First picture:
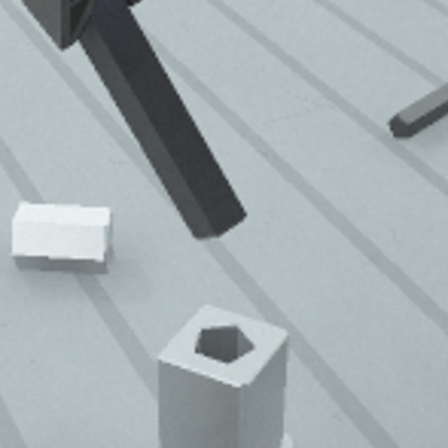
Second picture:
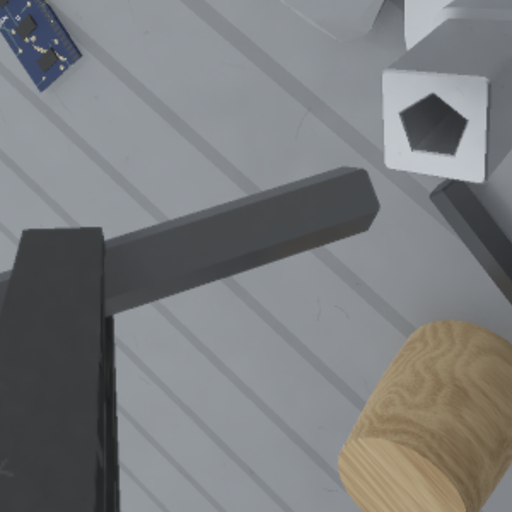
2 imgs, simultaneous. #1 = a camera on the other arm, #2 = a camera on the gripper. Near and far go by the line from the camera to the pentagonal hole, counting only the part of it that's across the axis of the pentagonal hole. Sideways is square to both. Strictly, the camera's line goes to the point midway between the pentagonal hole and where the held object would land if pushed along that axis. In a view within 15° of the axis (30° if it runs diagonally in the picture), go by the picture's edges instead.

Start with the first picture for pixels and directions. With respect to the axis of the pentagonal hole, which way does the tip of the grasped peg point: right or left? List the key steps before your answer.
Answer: Tip at (224, 227)
30 mm back along its center line: (133, 68)
If it were straight, that would be at (227, 58)
The difference has a component of 96.7 px left
At about 6.43 px/mm, that's 96.7 / 6.43 = 15.0 mm
Its rear end leans asin(15.0 / 30) = 30° that way, so its tip points right
Final answer: right
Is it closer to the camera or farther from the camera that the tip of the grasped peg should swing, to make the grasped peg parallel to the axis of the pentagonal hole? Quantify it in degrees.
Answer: farther, 17 degrees
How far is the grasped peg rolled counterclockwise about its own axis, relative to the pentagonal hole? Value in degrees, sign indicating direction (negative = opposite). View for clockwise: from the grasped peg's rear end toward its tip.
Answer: -17
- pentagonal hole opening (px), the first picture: (223, 342)
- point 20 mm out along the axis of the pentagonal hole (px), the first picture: (225, 248)
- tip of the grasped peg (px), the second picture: (364, 194)
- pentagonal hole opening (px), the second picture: (432, 127)
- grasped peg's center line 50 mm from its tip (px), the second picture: (26, 302)
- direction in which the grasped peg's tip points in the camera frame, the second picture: [0.94, -0.29, 0.19]
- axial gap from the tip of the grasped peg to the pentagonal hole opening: 24.3 mm
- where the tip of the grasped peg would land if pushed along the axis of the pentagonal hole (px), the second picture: (431, 127)
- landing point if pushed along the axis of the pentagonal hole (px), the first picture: (222, 342)
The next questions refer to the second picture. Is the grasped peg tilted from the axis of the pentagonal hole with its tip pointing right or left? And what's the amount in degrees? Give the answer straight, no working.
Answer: right, 25 degrees
